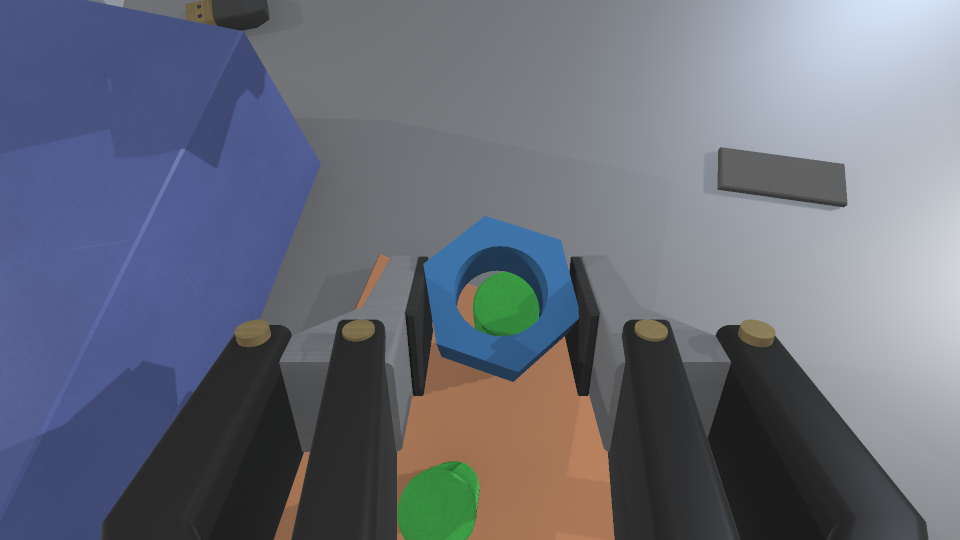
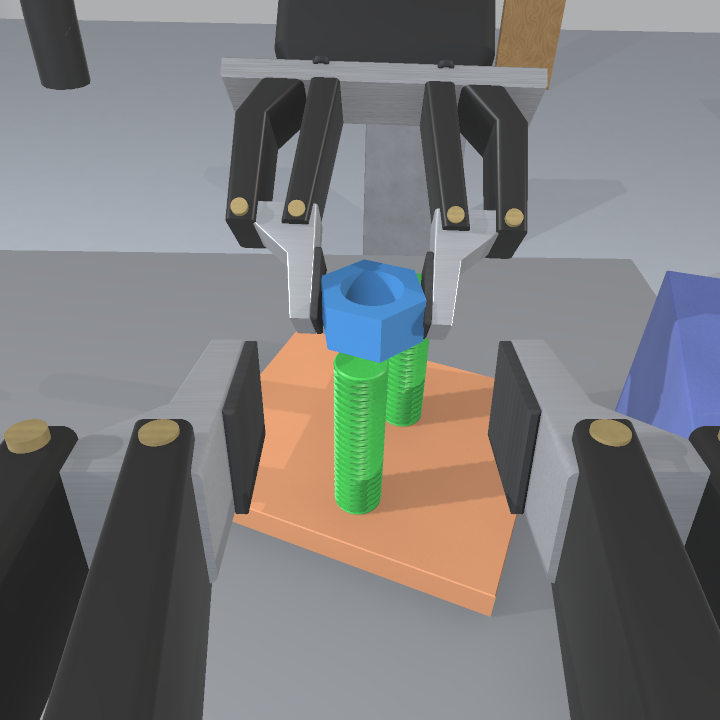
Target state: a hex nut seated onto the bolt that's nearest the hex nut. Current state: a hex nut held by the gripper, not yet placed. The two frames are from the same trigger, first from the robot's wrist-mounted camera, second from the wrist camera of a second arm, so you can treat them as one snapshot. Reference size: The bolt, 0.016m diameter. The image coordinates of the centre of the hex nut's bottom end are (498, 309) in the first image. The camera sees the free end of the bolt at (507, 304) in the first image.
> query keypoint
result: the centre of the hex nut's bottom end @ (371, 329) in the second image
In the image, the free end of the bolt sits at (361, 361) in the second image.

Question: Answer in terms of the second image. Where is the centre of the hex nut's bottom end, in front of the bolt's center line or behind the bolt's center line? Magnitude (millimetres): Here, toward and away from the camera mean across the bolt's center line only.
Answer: Behind, 3.4 mm
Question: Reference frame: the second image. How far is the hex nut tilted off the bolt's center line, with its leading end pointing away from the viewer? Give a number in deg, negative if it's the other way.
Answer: 0
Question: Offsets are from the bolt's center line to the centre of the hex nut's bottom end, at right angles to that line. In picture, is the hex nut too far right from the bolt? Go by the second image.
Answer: Yes
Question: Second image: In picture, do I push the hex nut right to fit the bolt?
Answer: No
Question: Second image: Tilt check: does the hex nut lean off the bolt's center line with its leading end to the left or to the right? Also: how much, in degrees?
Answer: Right, 1°
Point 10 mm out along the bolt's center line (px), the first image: (509, 291)
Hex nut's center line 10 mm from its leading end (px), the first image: (500, 295)
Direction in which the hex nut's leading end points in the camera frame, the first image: [-0.01, 0.33, 0.94]
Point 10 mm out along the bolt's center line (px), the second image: (362, 332)
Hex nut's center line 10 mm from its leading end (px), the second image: (372, 299)
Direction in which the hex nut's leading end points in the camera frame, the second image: [-0.01, 0.78, 0.63]
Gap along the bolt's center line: 8.4 mm
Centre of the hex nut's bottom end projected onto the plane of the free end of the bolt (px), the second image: (370, 353)
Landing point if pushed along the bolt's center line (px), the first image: (497, 319)
